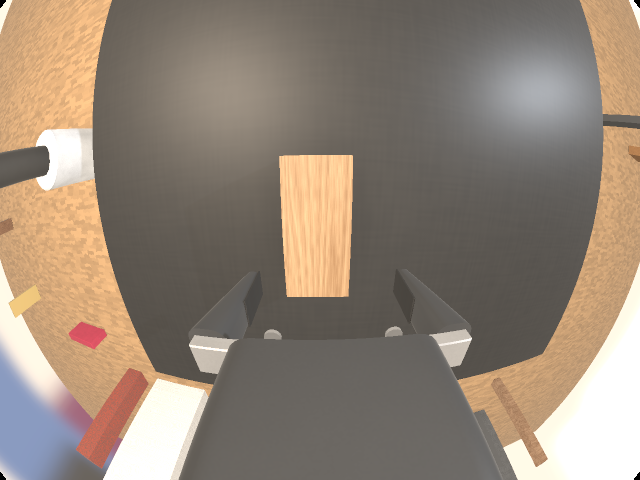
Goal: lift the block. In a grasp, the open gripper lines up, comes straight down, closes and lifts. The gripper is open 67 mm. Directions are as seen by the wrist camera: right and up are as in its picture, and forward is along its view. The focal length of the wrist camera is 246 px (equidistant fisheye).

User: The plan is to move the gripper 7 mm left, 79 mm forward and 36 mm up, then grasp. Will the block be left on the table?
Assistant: No.

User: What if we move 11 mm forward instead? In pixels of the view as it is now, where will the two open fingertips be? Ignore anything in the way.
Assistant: [266, 279] and [388, 277]

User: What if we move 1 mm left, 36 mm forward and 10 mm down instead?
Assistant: [273, 288] and [376, 287]

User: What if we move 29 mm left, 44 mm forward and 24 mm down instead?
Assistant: [237, 304] and [332, 306]

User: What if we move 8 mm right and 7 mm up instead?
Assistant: [277, 269] and [410, 266]
